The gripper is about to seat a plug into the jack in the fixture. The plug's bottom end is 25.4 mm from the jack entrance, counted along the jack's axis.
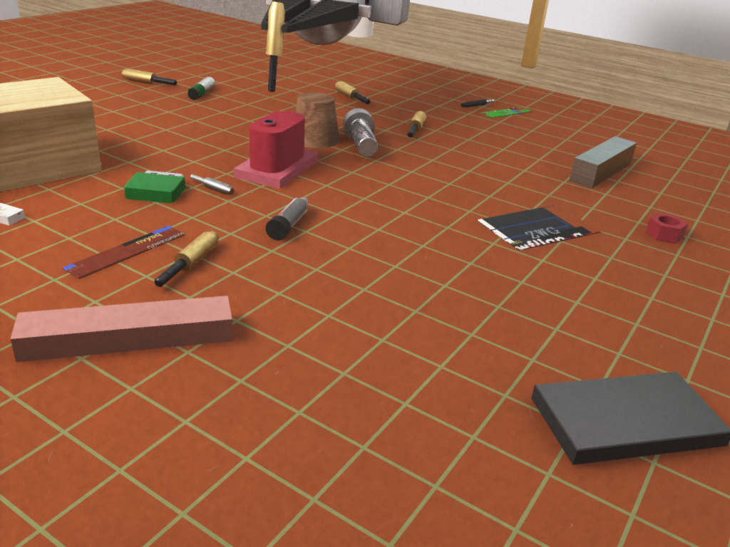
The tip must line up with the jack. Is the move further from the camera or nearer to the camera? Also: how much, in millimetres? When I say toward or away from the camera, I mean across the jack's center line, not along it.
Hard to tell from this view: probably between 11.0 mm nearer and 1.0 mm further. A closer look or another angle would help.
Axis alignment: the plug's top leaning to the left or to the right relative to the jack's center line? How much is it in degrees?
4 degrees right
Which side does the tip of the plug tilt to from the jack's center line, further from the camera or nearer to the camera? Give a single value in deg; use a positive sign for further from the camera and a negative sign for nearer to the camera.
-10
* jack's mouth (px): [268, 121]
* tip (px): [271, 91]
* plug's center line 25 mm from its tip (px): [273, 60]
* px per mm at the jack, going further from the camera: 0.4
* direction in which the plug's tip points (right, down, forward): [-0.12, 0.93, 0.35]
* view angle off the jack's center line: 71 degrees
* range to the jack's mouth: 61.3 cm
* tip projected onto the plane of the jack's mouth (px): [271, 120]
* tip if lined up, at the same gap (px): [268, 92]
